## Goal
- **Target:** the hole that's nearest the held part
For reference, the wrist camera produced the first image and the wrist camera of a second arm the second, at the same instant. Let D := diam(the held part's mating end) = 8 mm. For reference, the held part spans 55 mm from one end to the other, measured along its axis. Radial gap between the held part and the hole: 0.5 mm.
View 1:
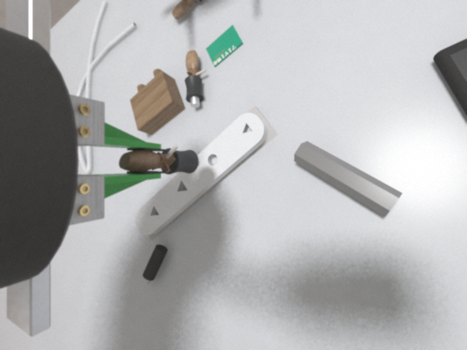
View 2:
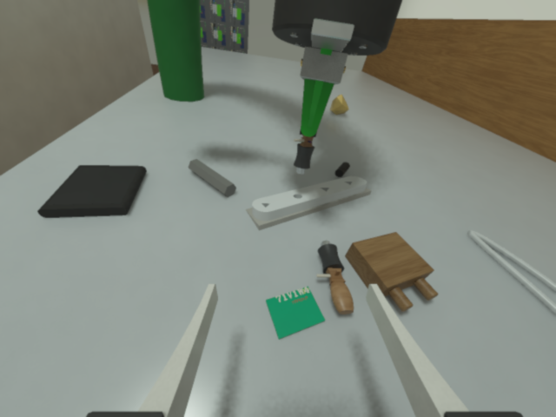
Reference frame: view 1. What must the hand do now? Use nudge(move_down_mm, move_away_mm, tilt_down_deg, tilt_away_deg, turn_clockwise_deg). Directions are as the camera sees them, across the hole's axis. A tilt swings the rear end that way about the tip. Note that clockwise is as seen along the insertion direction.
nudge(-2.6, 0.3, -3, -6, 0)
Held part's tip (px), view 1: (195, 161)
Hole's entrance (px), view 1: (212, 159)
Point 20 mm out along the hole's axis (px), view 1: (198, 158)
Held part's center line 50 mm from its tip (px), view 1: (133, 160)
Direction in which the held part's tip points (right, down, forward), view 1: [0.50, -0.01, 0.87]
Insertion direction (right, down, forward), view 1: [0.40, 0.03, 0.91]
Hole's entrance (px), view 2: (297, 196)
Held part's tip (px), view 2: (300, 172)
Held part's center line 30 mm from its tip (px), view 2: (307, 140)
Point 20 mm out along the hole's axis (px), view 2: (299, 177)
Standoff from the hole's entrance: 24.1 mm
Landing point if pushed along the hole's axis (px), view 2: (297, 195)
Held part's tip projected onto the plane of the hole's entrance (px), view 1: (212, 163)
